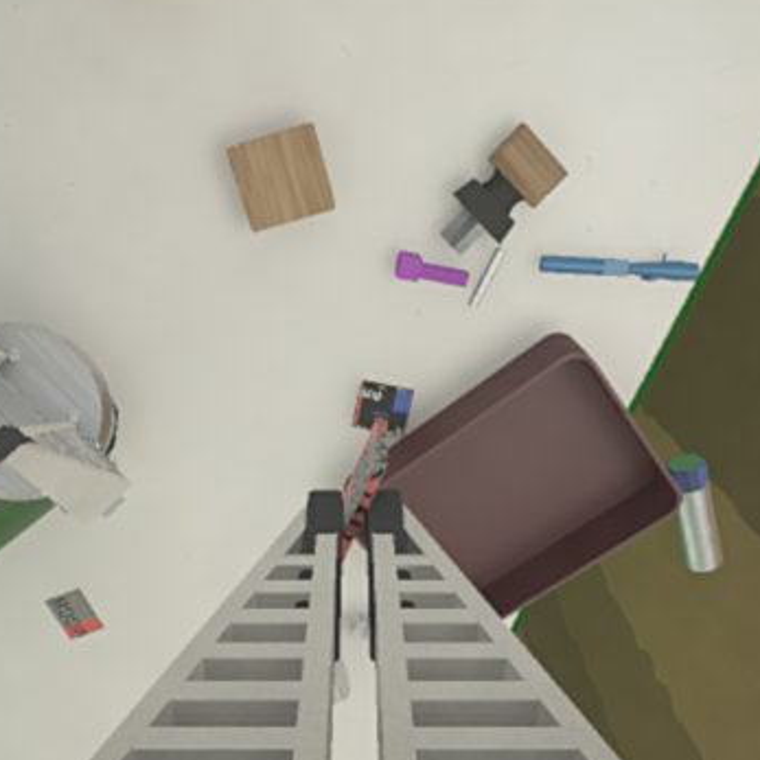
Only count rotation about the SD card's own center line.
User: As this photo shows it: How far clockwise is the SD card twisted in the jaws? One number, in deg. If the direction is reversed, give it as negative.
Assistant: 22
